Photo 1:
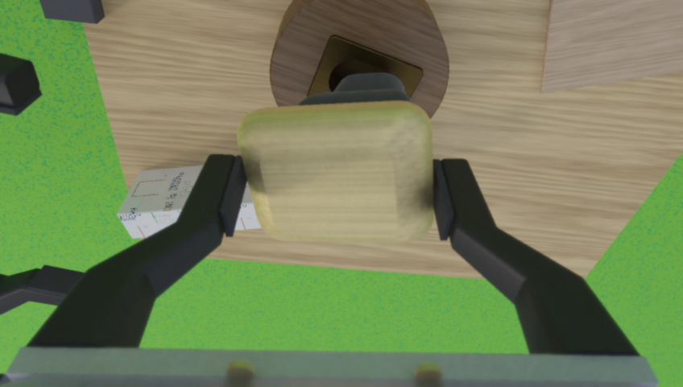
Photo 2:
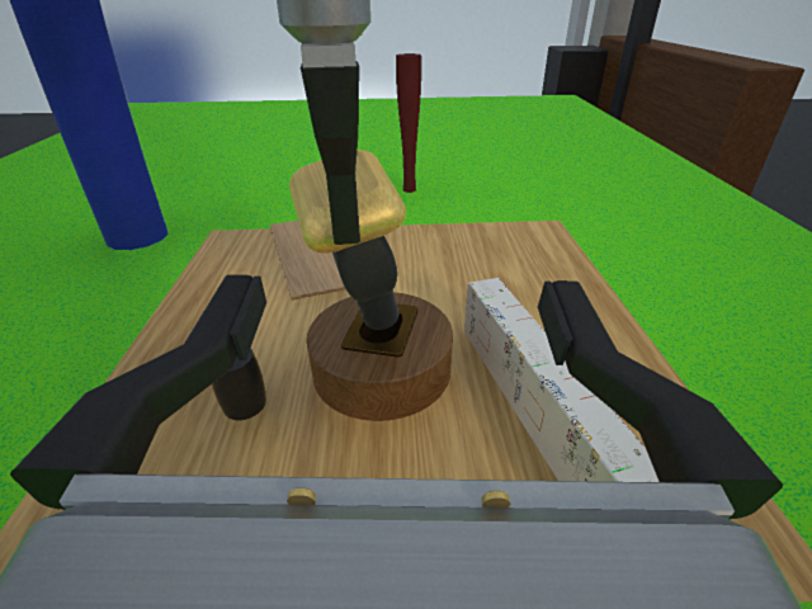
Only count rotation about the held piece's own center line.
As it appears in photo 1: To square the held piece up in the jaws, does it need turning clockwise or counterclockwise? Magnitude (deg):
8° clockwise
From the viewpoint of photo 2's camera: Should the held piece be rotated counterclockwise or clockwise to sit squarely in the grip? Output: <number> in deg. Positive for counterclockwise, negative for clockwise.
-8
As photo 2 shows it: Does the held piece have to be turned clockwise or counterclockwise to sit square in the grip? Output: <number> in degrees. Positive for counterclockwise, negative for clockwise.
-8
